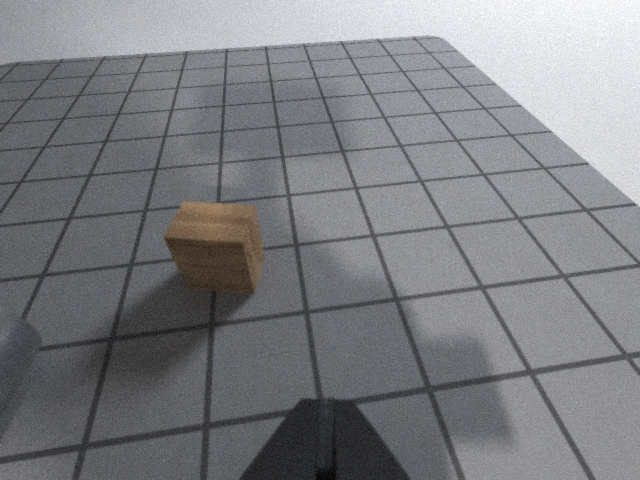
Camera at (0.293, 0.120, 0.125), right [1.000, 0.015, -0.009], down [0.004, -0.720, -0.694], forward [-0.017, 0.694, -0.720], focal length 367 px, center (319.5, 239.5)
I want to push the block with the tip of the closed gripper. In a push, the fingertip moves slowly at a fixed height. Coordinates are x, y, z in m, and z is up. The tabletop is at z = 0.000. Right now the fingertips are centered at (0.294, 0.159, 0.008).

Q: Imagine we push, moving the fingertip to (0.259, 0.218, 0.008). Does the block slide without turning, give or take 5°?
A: No
